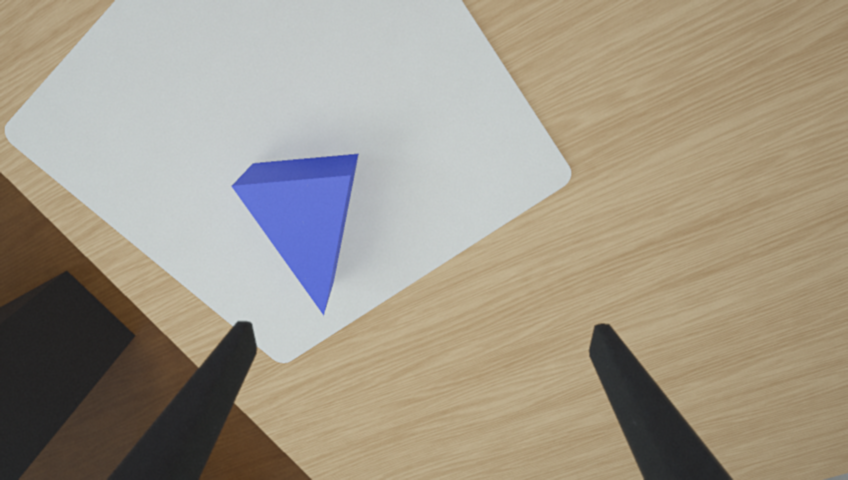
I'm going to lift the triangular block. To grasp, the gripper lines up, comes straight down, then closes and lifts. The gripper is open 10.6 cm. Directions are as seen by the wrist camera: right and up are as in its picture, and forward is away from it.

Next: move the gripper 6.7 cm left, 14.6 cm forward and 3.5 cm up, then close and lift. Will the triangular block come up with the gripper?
Yes

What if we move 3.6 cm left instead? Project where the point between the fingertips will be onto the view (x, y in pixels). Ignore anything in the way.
(309, 336)

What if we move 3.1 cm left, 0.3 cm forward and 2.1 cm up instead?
(325, 268)

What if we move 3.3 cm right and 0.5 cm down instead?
(528, 353)

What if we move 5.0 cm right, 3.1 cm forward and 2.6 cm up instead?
(555, 250)
